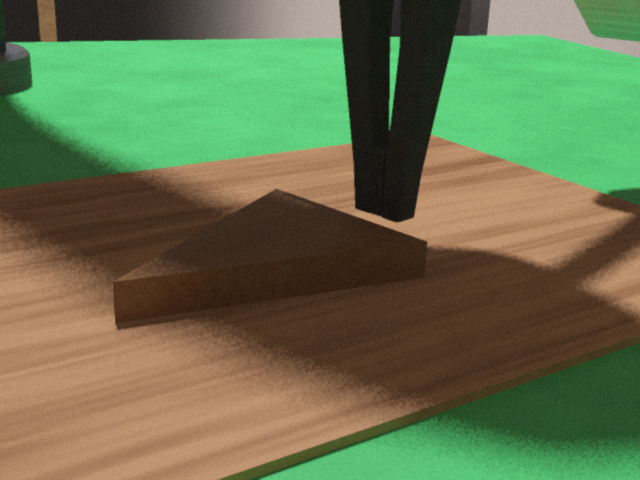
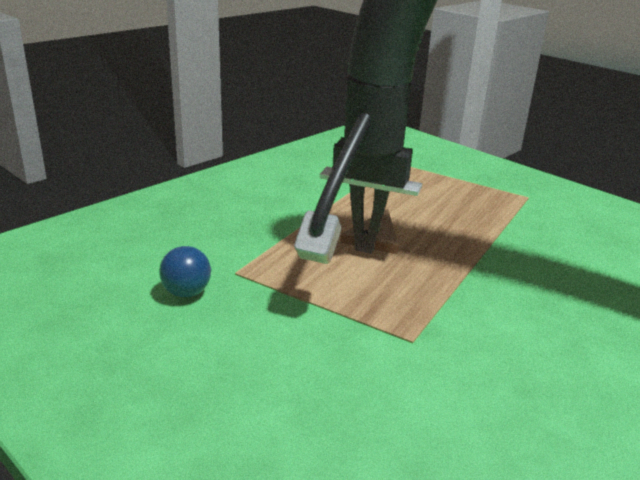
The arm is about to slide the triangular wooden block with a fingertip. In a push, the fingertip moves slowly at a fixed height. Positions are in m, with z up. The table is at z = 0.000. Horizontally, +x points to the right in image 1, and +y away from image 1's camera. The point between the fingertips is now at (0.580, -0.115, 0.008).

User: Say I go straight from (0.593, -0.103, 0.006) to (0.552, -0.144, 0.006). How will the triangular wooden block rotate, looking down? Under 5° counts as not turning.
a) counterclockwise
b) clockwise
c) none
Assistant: c
